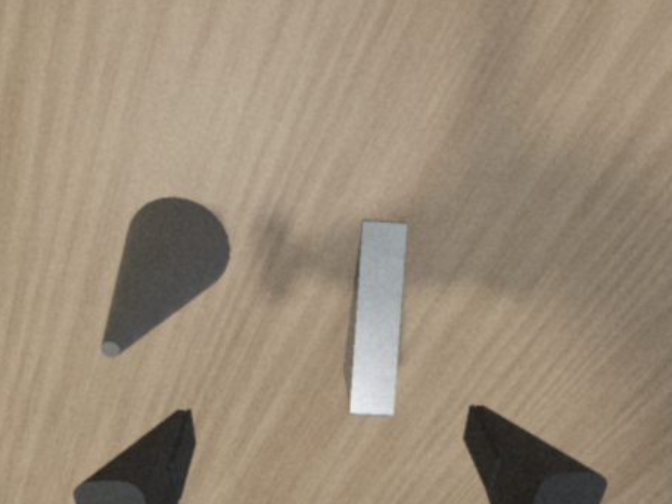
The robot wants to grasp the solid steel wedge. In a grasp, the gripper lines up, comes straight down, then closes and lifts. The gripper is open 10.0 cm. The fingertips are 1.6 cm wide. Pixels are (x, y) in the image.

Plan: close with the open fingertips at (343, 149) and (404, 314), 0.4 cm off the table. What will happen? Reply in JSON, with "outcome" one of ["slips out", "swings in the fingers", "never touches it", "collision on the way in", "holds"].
{"outcome": "collision on the way in"}
